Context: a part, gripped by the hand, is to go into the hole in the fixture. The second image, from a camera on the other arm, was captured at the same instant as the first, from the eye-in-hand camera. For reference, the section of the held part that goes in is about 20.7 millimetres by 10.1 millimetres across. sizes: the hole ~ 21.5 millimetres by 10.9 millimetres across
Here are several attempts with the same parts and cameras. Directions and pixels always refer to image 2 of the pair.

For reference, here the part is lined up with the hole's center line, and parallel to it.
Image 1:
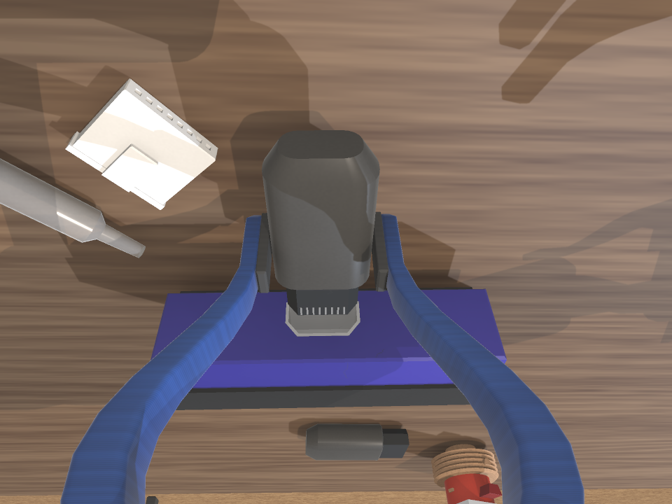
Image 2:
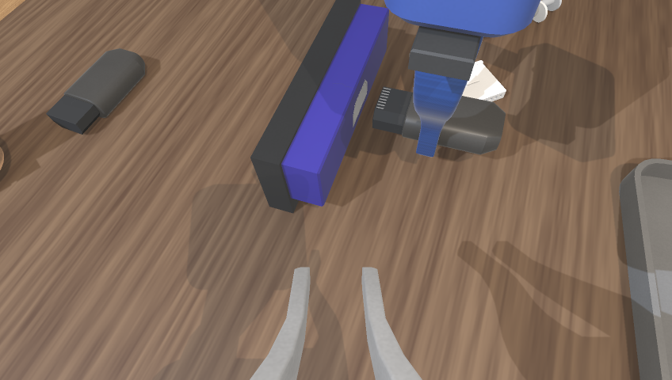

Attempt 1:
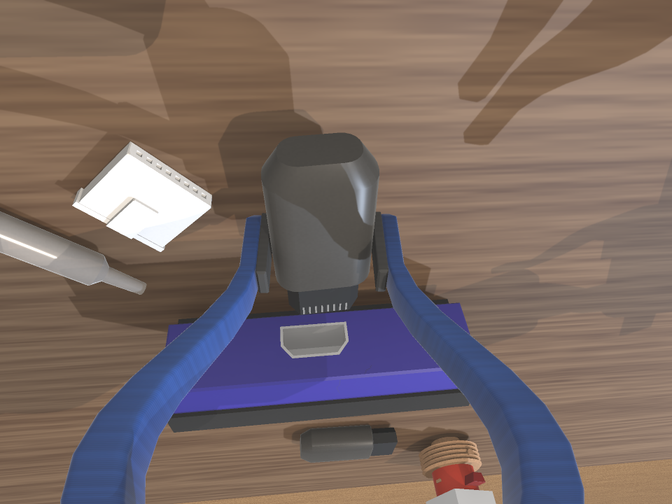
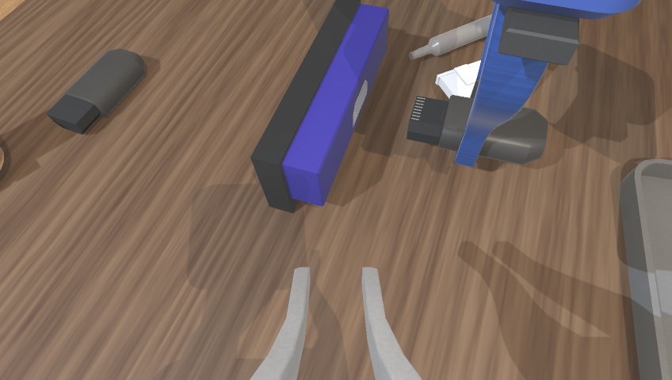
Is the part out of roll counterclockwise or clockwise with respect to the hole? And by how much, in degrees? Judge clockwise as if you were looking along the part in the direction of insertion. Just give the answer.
counterclockwise, 2 deg
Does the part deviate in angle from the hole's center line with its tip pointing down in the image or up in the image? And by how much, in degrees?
down, 2 deg
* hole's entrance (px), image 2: (360, 100)
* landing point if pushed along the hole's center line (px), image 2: (358, 103)

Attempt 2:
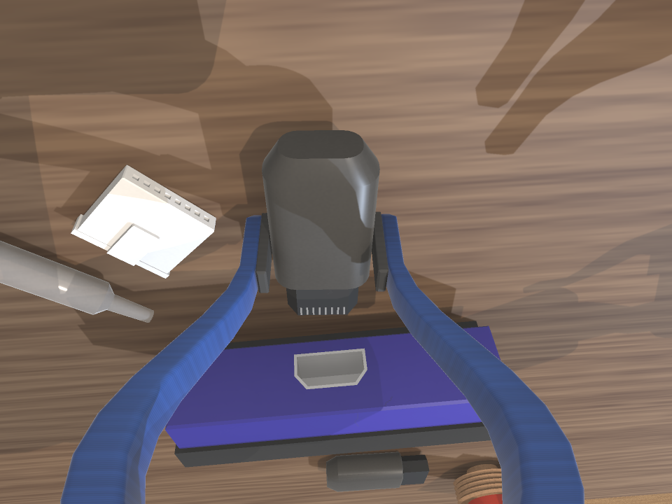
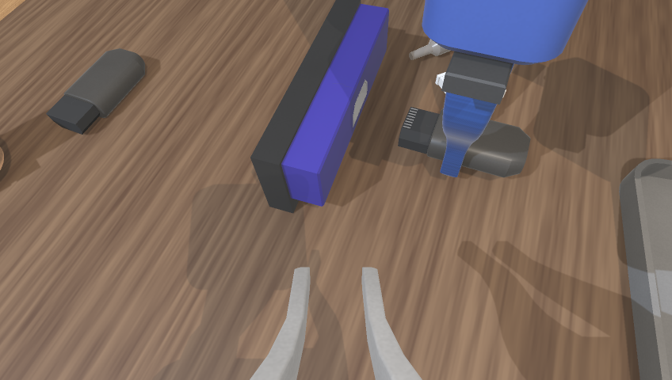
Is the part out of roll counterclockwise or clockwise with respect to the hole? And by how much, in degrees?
clockwise, 2 deg
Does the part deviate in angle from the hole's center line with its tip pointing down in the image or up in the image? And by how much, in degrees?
up, 2 deg
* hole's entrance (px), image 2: (360, 100)
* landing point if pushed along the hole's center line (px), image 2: (360, 114)
